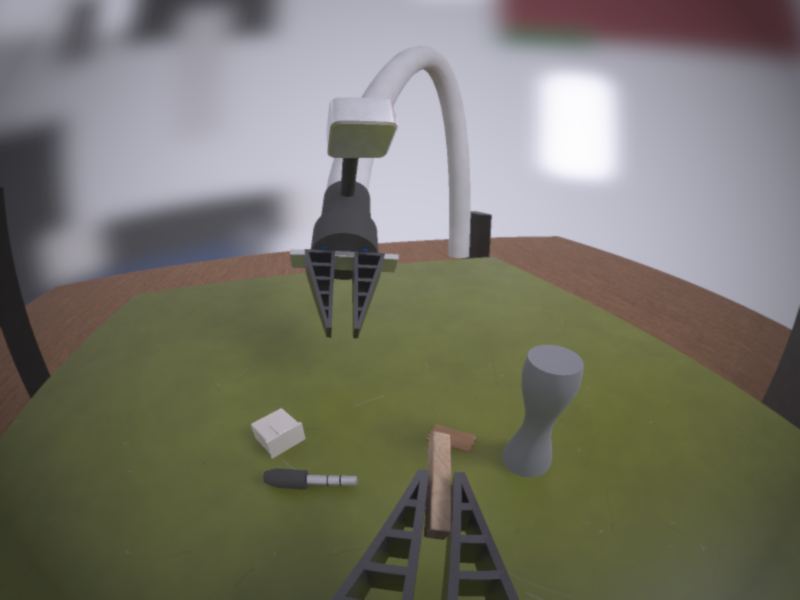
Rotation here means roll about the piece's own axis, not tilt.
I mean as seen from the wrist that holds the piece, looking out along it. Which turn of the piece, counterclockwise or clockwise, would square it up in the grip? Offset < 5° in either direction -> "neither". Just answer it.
Counterclockwise
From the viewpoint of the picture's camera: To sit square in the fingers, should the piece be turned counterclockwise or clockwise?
Counterclockwise
